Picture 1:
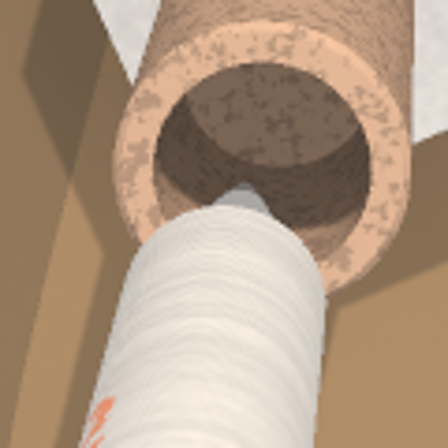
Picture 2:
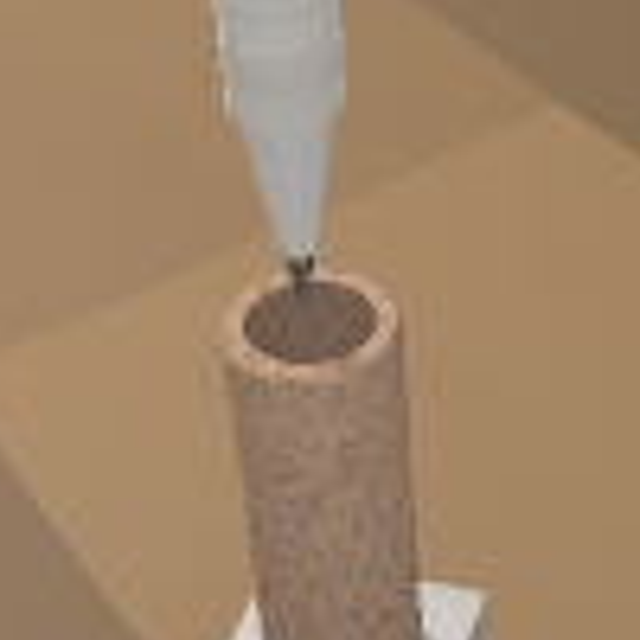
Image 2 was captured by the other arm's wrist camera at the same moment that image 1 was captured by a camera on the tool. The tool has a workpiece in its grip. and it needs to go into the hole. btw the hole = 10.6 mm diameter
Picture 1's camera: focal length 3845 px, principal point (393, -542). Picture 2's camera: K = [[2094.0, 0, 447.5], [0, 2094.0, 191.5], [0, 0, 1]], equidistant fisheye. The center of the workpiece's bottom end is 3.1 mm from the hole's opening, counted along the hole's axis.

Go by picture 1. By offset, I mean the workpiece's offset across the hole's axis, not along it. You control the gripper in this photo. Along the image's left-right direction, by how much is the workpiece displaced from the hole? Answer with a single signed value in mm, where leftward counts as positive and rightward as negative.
+1 mm
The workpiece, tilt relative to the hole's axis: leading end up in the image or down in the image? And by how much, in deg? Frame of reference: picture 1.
up, 1°
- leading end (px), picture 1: (245, 190)
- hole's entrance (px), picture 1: (262, 170)
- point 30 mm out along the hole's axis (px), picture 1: (229, 356)
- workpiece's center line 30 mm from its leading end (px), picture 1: (207, 393)
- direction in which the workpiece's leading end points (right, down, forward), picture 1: [0.01, -0.08, 1.00]
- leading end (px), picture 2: (302, 295)
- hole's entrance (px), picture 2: (309, 321)
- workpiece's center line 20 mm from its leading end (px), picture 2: (283, 78)
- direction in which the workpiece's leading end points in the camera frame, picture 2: [0.03, 0.81, 0.58]
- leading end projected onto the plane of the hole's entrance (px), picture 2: (305, 326)
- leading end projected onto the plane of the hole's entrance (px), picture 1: (248, 174)
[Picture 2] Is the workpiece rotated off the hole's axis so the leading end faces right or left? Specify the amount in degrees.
0°
